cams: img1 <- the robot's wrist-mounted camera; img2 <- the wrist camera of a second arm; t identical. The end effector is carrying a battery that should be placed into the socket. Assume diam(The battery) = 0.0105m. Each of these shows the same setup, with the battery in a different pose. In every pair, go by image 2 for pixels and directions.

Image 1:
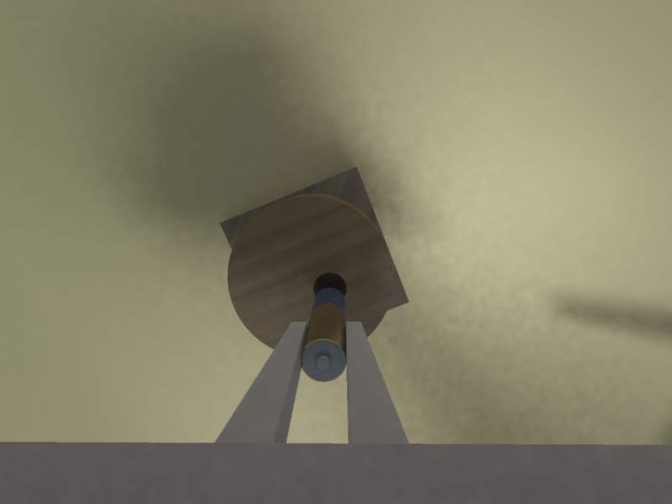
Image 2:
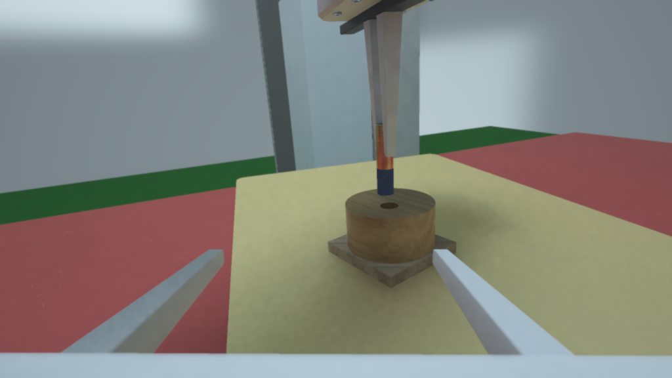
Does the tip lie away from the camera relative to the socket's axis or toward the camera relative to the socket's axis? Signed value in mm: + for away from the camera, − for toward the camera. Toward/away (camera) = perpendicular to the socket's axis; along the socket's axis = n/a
-0.9
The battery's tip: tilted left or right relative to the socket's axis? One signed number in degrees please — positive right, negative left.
0
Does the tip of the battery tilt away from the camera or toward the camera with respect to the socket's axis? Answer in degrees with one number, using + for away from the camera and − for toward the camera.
0
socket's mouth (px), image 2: (389,205)

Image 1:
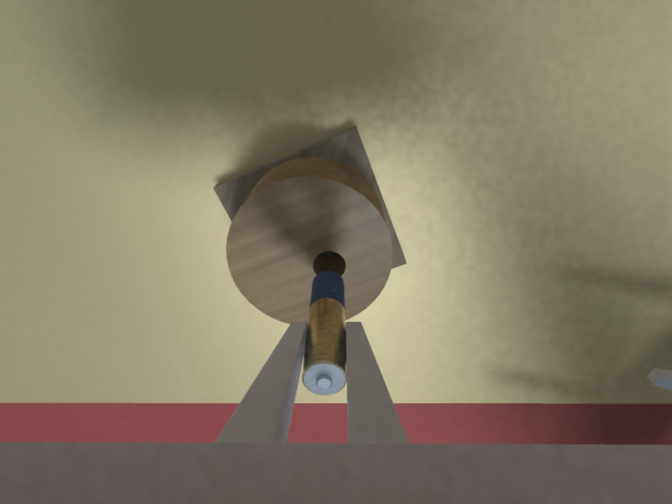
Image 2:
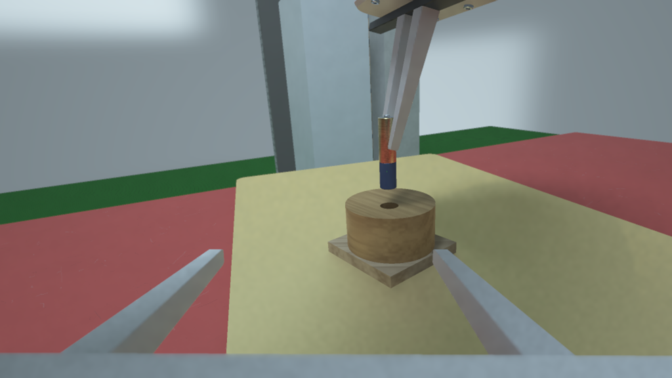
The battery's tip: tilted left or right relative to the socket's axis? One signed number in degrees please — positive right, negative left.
0
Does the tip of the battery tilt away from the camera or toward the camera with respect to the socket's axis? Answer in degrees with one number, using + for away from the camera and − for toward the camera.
0
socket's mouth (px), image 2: (389,205)

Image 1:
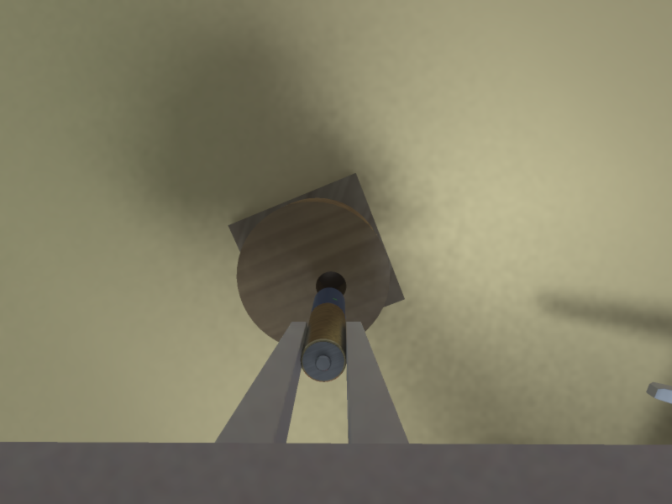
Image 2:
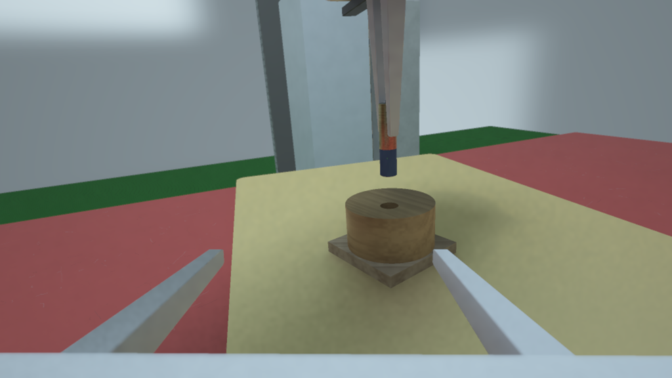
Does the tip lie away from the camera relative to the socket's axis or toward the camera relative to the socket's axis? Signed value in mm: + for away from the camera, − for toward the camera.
0.0
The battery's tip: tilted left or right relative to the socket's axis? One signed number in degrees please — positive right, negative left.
0
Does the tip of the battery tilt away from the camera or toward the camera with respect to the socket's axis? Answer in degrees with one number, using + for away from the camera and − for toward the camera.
0
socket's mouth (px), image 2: (389,205)
